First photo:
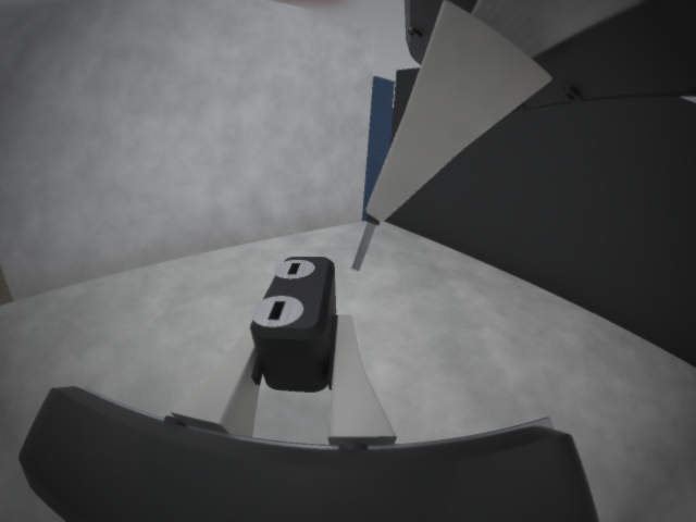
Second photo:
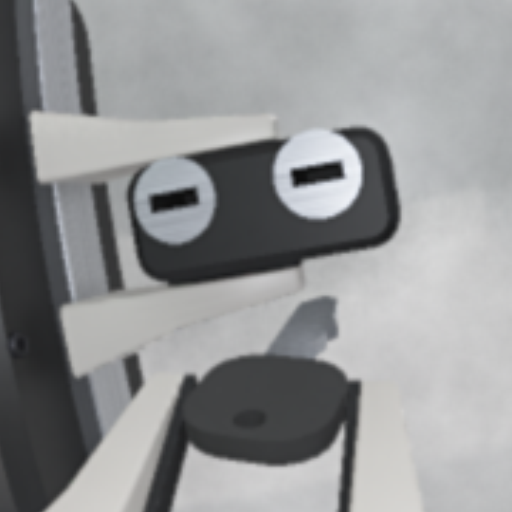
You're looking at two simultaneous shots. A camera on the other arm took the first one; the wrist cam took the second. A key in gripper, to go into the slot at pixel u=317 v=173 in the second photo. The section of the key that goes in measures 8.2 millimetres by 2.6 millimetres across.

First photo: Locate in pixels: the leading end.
(355, 268)
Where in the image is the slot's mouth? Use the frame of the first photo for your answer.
(294, 268)
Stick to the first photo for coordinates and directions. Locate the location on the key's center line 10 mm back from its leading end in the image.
(364, 244)
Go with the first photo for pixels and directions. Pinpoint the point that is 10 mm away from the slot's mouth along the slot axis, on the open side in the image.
(291, 241)
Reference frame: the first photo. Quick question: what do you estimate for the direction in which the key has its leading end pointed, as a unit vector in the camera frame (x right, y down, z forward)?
[-0.26, 0.77, 0.58]
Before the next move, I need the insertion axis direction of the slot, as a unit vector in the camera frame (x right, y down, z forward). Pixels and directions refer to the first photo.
[0.00, 0.91, 0.41]
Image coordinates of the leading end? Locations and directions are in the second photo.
(330, 303)
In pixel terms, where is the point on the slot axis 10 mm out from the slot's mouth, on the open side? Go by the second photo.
(309, 171)
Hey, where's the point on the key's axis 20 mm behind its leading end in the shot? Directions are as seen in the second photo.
(292, 366)
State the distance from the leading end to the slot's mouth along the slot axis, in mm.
0.7
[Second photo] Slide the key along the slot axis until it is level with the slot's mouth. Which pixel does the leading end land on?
(331, 303)
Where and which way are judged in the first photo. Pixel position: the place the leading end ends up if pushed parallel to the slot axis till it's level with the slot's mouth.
(355, 270)
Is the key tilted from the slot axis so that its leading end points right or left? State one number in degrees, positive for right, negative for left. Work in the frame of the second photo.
10
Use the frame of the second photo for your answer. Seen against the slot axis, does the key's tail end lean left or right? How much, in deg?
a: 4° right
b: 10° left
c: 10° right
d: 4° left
b
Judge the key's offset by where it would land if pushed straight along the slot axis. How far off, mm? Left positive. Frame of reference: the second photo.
-2.1 mm
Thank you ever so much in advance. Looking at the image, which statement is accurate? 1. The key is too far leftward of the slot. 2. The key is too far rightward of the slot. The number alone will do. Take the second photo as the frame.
2
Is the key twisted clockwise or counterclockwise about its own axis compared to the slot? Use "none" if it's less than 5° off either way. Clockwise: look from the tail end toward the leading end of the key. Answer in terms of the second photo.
Clockwise
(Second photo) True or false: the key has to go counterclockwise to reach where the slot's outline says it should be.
True.
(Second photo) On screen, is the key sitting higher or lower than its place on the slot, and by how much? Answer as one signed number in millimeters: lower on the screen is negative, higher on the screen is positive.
-20.7 mm
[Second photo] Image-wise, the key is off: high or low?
Low
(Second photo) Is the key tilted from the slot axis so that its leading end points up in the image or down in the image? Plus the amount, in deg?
17° up
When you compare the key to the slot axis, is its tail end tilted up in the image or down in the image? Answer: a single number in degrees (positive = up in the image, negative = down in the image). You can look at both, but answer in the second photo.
-17
